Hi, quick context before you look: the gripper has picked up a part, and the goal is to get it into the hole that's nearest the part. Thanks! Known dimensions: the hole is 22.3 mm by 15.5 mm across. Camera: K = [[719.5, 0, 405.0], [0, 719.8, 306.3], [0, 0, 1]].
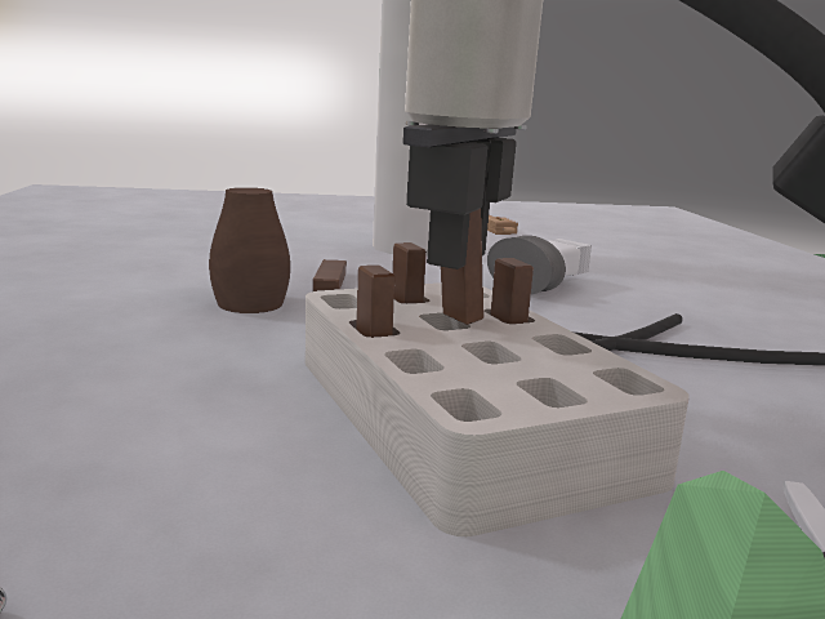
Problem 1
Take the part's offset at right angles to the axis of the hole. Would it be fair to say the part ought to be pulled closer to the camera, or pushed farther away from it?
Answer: pulled
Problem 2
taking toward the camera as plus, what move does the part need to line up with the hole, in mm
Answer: +2.7 mm
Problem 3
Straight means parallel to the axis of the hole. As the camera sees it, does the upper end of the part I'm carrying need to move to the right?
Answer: Yes
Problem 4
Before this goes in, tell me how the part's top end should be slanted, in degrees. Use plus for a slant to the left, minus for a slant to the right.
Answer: -6°
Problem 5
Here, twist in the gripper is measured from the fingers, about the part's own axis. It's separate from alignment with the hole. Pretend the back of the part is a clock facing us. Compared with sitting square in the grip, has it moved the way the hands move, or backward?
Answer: It has moved the way the hands move, 29°.
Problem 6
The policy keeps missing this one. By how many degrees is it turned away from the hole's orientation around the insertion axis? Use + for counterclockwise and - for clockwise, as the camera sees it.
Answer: 11°
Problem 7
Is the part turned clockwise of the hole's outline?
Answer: No.
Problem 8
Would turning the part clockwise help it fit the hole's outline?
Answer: Yes.
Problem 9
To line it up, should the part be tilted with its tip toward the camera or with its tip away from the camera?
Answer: Tilt it 6° with its tip toward the camera.
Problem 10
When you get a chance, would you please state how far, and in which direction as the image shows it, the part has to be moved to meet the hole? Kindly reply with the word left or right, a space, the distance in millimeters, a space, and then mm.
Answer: left 7.5 mm
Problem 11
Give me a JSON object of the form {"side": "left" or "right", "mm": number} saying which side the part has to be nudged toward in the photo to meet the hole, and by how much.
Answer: {"side": "left", "mm": 7.5}
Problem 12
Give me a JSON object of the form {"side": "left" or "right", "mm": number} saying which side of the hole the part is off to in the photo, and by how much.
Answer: {"side": "right", "mm": 7.5}
